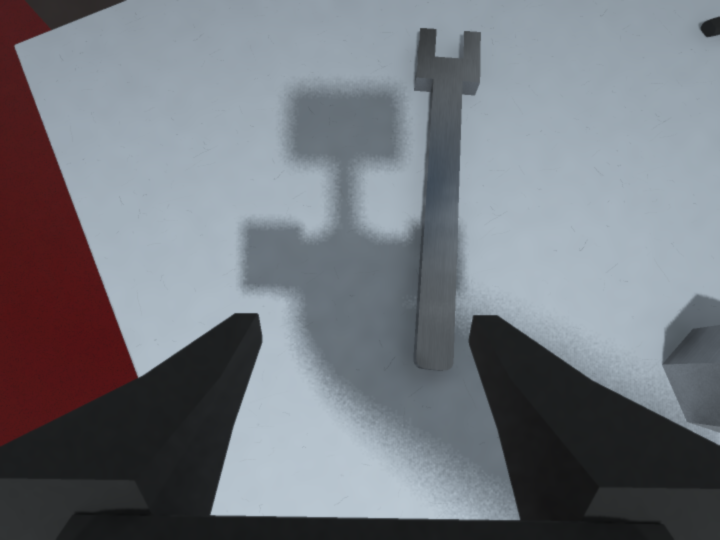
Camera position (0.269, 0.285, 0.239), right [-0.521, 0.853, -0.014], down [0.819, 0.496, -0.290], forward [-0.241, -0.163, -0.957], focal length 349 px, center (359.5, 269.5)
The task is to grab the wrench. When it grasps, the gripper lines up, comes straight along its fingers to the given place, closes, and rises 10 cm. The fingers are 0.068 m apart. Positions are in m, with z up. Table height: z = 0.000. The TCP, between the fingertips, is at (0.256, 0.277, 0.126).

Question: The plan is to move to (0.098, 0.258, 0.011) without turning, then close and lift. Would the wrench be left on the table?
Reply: No.

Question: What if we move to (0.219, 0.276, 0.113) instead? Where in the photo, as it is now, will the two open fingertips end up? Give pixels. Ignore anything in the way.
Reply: (324, 248) and (501, 249)

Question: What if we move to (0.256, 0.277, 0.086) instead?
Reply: (287, 338) and (443, 340)
